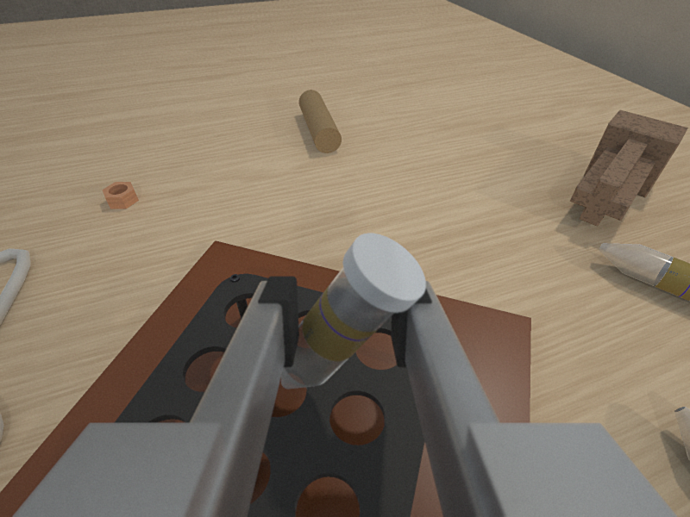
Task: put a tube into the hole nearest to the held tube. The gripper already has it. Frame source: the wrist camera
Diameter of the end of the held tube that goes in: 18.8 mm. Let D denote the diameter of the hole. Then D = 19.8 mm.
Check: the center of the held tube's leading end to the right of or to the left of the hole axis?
Right
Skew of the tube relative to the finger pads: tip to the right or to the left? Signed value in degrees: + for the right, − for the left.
-29
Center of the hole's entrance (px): [279, 391]
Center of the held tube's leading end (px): [287, 382]
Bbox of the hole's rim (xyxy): [253, 367, 306, 417]
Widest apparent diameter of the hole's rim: 55 px
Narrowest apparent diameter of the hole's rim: 48 px
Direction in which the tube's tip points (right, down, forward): [-0.48, 0.64, 0.60]
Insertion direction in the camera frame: [0.00, 0.72, 0.70]
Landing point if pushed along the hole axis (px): [288, 391]
